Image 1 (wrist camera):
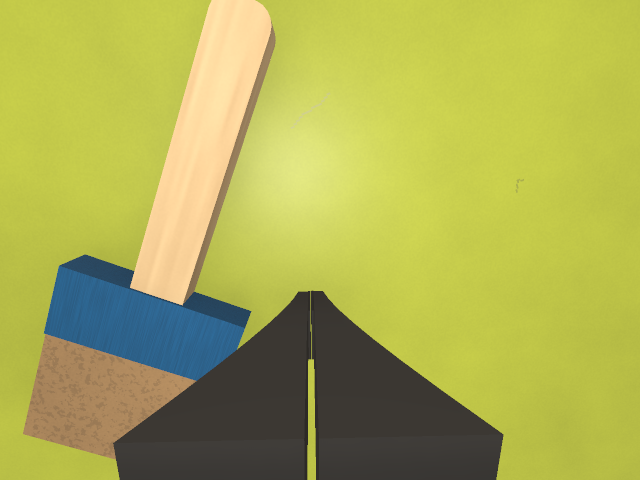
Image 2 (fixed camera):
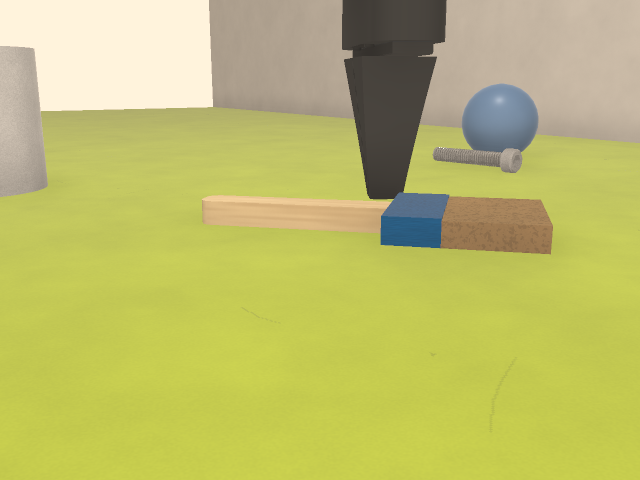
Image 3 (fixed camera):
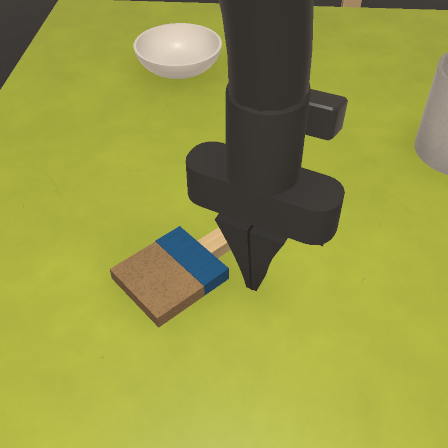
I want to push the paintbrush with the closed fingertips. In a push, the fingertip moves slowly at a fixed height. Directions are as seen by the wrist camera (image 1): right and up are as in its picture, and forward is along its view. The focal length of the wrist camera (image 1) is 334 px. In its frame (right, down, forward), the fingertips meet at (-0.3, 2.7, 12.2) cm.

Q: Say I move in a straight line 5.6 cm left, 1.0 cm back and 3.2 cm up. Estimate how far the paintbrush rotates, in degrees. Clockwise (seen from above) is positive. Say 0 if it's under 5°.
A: -21

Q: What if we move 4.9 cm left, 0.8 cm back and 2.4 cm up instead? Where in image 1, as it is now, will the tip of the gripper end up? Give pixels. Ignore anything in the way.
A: (167, 246)

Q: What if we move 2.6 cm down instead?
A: (310, 383)
